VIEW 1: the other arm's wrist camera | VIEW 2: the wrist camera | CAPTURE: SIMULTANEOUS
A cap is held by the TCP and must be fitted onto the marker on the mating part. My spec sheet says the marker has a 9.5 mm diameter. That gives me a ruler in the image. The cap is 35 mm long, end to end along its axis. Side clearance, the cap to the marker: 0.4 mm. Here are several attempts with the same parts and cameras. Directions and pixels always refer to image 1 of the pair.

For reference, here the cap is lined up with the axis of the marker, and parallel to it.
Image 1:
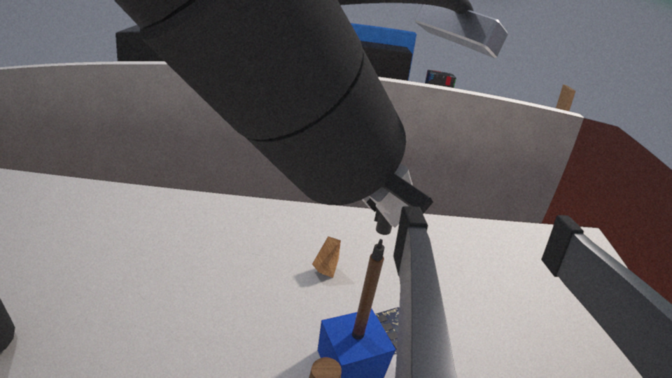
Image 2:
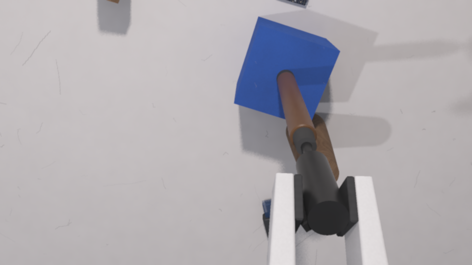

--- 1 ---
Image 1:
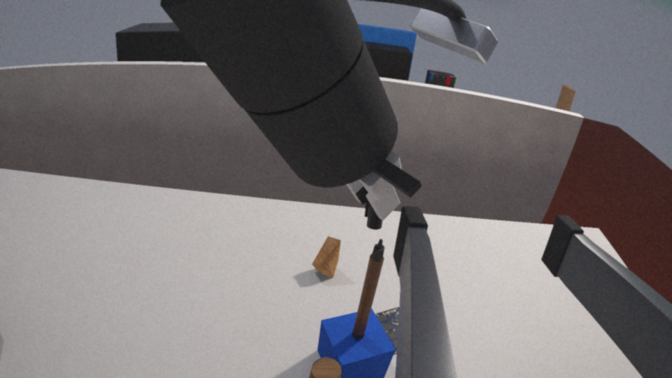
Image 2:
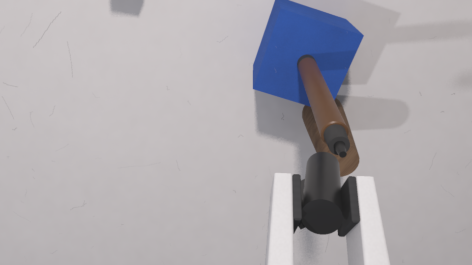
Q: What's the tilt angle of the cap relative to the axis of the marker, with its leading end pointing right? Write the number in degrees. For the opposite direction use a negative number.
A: +4
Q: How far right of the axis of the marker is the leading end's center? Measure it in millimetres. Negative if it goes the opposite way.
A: -7.4
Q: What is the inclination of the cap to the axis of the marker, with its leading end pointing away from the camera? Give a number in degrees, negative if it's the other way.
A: -10
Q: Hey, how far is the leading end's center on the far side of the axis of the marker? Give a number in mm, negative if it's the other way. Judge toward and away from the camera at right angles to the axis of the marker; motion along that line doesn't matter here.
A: +4.9
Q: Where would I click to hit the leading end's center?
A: (374, 226)
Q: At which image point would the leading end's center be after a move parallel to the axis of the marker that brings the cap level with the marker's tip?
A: (372, 234)

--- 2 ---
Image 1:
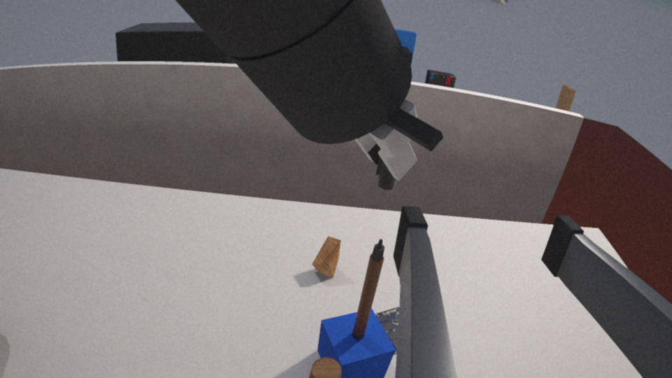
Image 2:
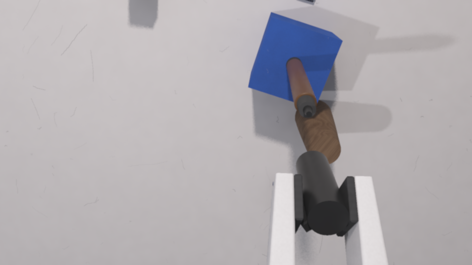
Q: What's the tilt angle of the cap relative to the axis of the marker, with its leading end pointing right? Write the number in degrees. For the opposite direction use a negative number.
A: -1
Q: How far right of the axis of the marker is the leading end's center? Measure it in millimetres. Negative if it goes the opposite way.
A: -5.1
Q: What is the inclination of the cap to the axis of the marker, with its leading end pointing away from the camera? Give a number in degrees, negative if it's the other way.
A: +2
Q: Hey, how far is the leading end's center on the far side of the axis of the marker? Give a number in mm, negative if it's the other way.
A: -1.3
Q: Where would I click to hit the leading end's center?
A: (385, 185)
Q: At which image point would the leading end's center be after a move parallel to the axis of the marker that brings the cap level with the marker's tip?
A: (374, 239)

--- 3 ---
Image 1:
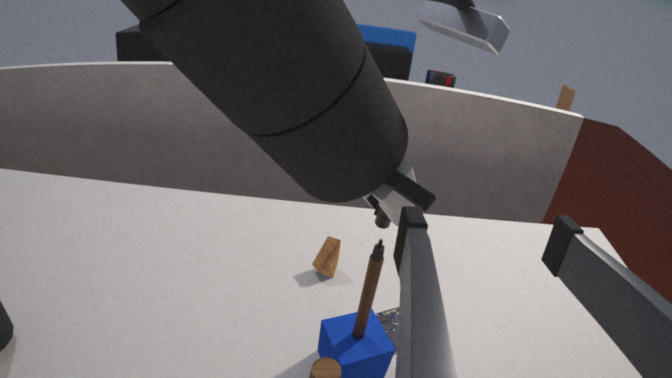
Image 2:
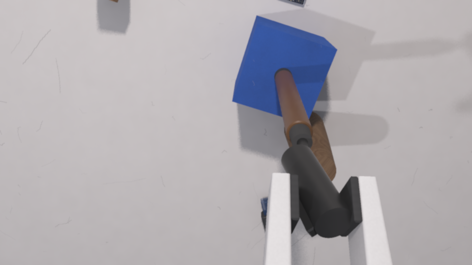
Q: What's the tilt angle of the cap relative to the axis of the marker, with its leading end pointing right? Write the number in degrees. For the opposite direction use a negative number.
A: -5
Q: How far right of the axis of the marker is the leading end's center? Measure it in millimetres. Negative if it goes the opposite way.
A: -2.0
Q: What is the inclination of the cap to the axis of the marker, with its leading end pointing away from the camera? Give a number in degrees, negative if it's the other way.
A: +15
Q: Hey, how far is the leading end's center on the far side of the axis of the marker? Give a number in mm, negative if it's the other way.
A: +4.8
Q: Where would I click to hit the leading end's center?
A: (382, 222)
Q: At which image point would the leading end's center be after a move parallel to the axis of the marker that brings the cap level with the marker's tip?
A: (379, 235)
